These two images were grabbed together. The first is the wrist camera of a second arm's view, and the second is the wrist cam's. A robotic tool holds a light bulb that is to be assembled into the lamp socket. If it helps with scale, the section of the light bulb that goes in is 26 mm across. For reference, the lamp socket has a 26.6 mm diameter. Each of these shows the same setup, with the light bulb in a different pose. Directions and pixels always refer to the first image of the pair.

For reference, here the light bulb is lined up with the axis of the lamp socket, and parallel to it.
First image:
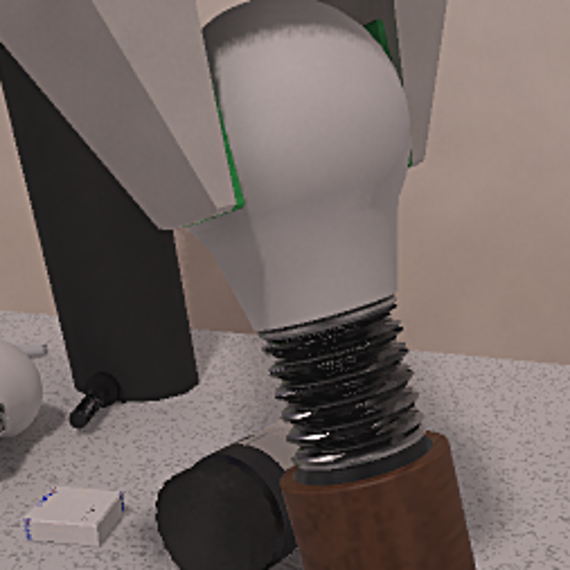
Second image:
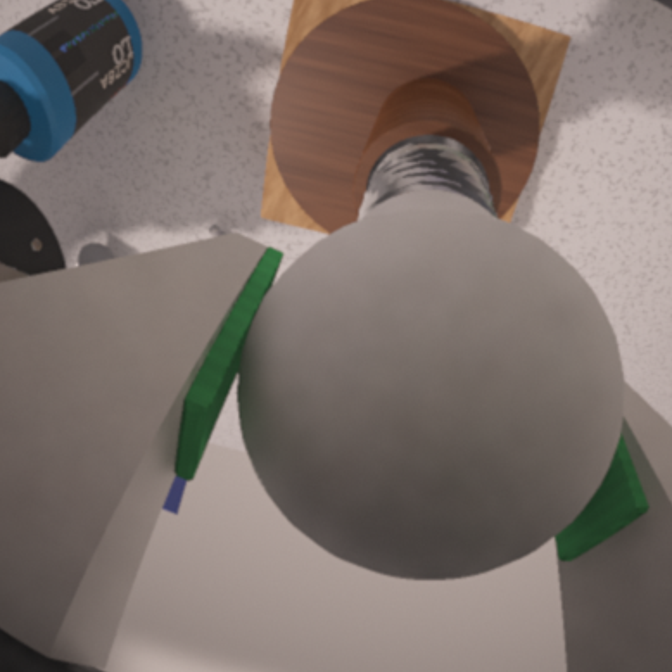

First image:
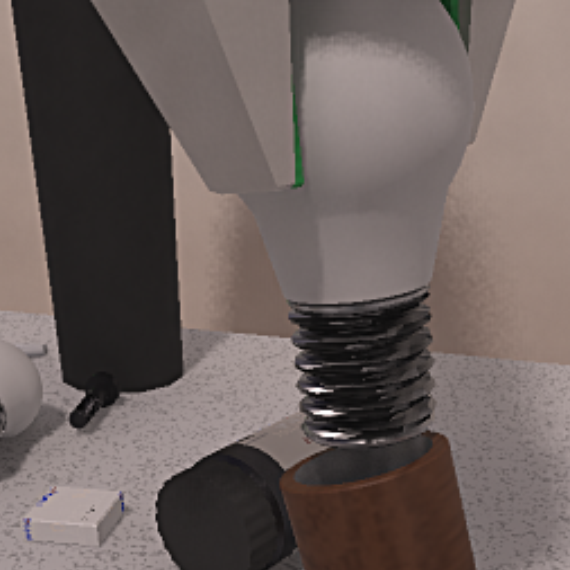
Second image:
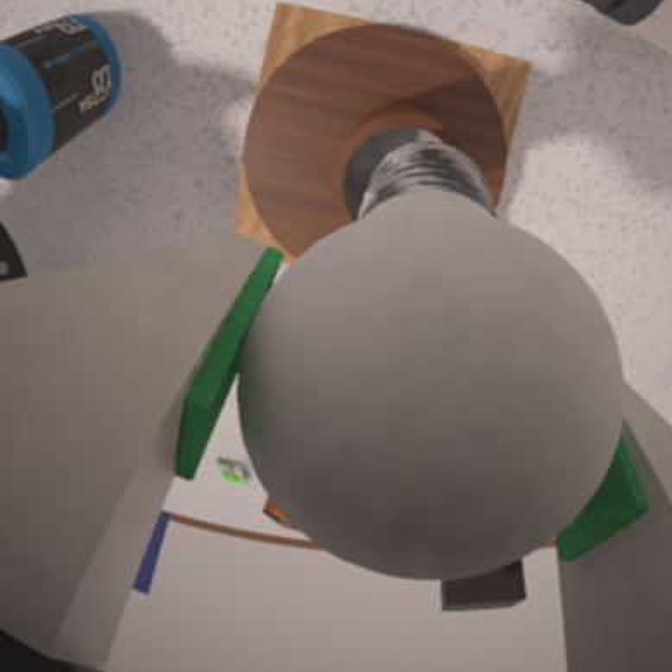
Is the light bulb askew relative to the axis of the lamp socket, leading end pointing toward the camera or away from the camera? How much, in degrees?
away, 7°
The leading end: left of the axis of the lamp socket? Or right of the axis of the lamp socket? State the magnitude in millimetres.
right, 2.7 mm
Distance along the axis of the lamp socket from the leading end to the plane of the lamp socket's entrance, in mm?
4.8 mm
